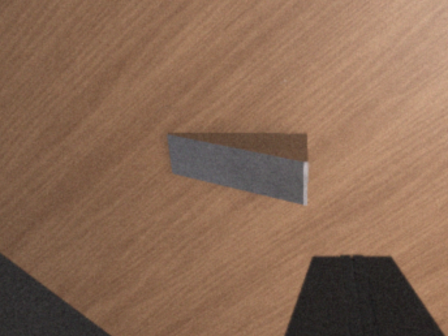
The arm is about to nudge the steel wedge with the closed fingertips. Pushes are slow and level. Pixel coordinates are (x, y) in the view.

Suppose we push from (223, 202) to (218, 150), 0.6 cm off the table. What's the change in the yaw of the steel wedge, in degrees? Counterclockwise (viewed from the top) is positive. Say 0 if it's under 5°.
-30

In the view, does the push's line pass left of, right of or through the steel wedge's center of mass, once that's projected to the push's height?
Left of it

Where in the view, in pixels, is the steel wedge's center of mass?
(256, 162)

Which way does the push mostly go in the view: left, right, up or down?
up
